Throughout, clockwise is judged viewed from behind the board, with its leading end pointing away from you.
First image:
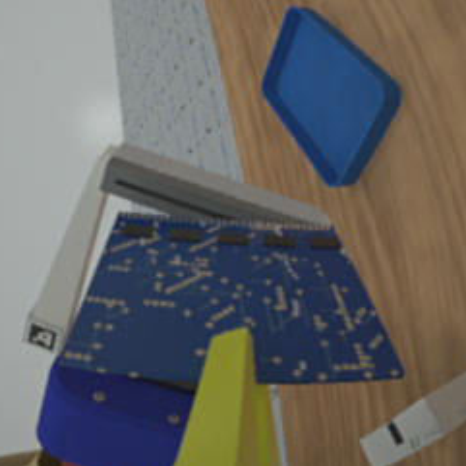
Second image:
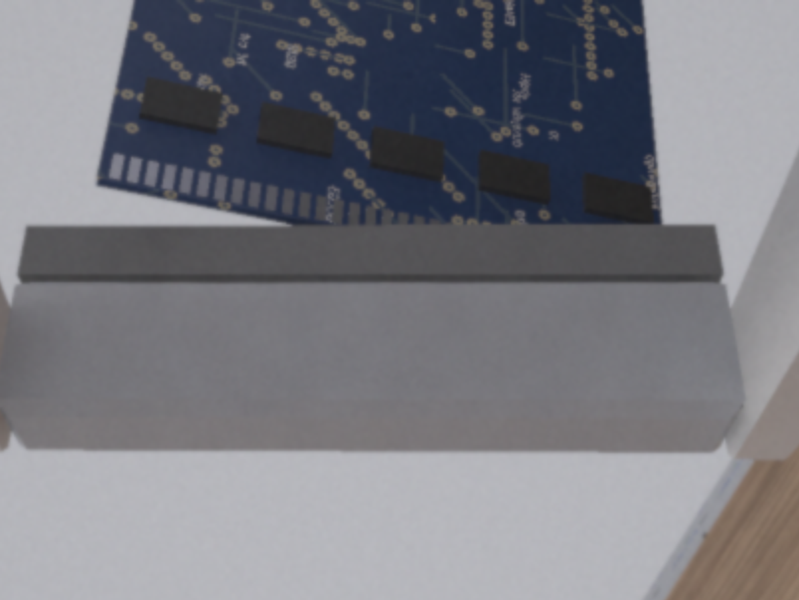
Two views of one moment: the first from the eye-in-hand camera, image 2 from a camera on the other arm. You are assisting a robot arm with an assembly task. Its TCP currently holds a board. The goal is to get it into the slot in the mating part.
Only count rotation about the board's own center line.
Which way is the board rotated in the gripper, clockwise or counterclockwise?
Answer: Clockwise
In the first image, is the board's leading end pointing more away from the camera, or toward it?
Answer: Away
